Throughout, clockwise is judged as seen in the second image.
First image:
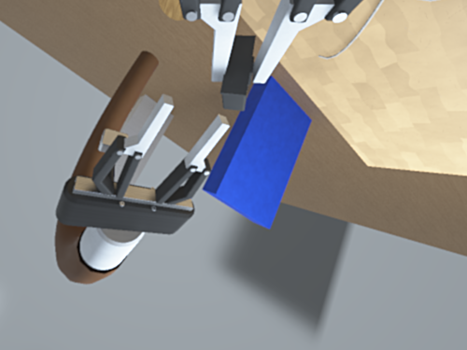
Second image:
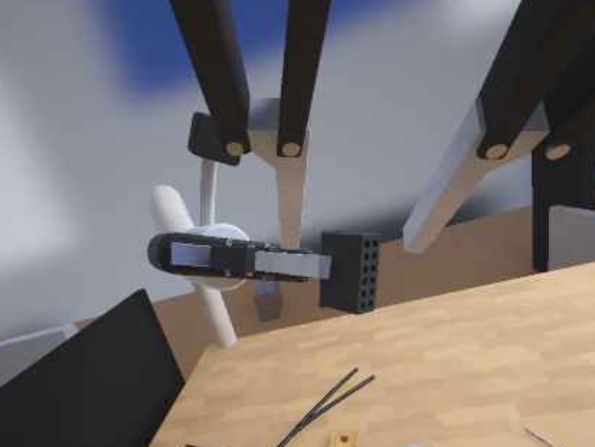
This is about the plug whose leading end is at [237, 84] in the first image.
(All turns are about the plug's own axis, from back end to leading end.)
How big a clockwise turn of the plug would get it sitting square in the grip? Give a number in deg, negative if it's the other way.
9
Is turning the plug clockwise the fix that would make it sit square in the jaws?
Yes
